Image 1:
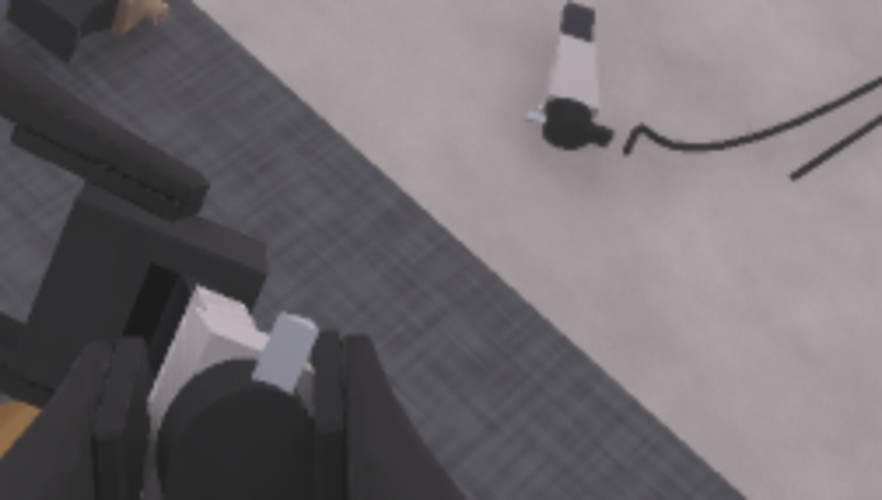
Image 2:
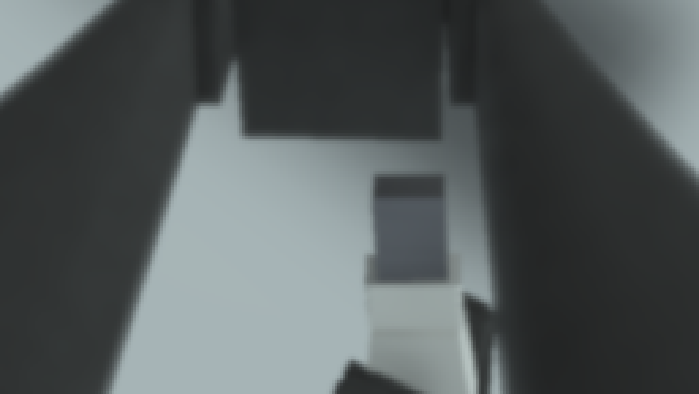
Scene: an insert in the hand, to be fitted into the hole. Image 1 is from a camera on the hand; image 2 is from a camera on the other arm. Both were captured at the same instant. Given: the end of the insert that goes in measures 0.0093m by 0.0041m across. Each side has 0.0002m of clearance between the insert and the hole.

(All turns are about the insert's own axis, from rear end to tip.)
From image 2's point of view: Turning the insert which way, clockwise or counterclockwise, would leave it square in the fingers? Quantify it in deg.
clockwise, 25 degrees

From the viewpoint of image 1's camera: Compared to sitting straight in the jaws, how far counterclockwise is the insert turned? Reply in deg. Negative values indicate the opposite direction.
-25

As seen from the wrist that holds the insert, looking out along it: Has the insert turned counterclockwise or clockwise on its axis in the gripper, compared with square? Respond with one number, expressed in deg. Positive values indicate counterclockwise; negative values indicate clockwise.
-25

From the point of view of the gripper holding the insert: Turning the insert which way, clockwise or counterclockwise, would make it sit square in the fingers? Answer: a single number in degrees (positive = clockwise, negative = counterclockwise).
-25
